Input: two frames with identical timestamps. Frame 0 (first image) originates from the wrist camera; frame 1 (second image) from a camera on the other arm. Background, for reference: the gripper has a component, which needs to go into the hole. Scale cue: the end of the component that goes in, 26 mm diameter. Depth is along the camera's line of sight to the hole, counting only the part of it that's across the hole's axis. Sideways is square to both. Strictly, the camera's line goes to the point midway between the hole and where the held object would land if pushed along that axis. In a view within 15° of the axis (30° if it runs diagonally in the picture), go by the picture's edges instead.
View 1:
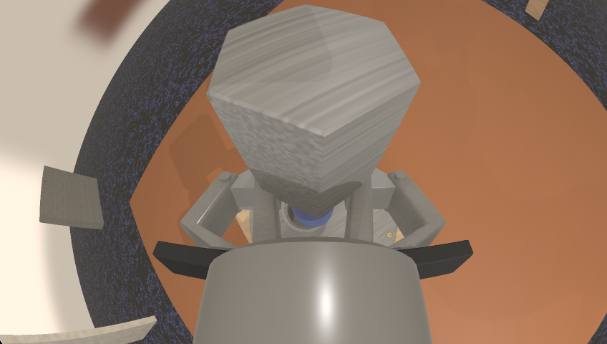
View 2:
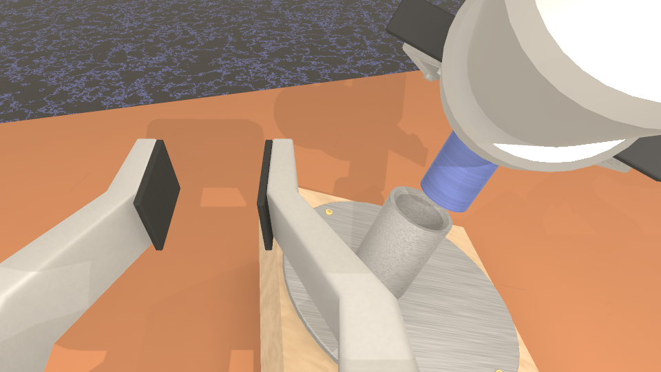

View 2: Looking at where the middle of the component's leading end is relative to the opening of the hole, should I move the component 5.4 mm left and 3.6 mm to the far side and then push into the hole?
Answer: Yes. It's already straight, so go ahead.
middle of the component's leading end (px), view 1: x=313, y=207
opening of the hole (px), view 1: x=305, y=208
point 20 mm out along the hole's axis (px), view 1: x=304, y=200
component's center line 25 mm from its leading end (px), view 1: x=312, y=196
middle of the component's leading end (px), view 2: x=444, y=194
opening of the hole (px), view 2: x=421, y=208
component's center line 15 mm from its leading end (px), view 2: x=460, y=170
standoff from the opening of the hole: 15.5 mm
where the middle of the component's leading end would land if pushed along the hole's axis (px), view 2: x=428, y=217
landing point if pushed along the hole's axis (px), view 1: x=313, y=213
